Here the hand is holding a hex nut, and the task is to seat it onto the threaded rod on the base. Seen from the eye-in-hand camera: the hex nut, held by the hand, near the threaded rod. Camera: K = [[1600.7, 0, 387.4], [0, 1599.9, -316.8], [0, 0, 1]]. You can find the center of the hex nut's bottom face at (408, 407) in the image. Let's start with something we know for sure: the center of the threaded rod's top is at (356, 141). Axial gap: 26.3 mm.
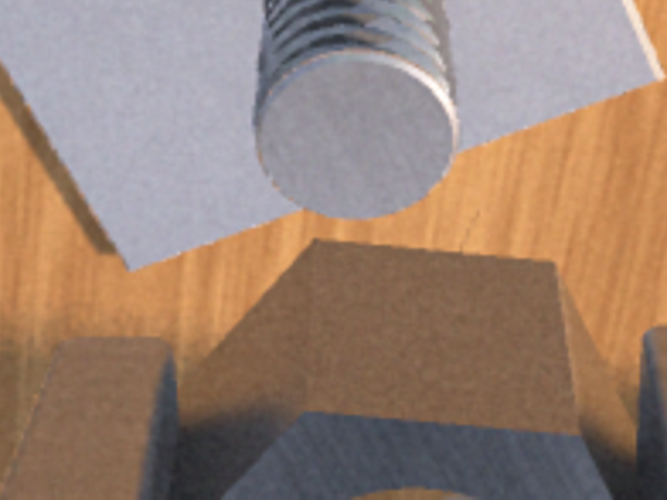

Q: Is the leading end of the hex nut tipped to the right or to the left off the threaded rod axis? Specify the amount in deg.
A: 1 degree right
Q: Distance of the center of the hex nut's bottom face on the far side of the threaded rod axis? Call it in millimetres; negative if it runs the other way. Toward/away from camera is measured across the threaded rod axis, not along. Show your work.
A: Leading end at (408, 407), threaded rod at (356, 141)
Gap along the axis ≈ 26.3 mm
Pushed straight on, it lands at (397, 188)
Its miss has a component of 48.5 px further from the camera
Scale that way ≈ 8.63 px/mm
Offset = 48.5 / 8.63 = 5.6 mm
=> 5.6
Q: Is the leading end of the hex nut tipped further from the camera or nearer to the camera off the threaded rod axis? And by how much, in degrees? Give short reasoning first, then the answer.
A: If it were straight, the hex nut would be seen about 46° from end-on
It's seen about 45° from end-on
Its tail end leans 46 - 45 = 1° nearer to the camera, so its leading end points further from the camera
=> 1 degree further
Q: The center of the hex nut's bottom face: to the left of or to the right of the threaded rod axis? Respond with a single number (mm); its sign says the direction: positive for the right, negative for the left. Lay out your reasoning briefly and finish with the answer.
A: Leading end at (408, 407), threaded rod at (356, 141)
Gap along the axis ≈ 26.3 mm
Pushed straight on, it lands at (397, 188)
Its miss has a component of 38.4 px to the right
Scale that way ≈ 10.58 px/mm
Offset = 38.4 / 10.58 = 3.6 mm
=> 3.6
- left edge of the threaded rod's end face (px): (260, 145)
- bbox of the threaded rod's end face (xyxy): [260, 60, 453, 219]
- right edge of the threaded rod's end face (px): (453, 138)
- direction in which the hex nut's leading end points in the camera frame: [-0.01, -0.36, 0.93]
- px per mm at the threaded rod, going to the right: 10.7
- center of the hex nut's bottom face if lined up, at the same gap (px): (360, 355)
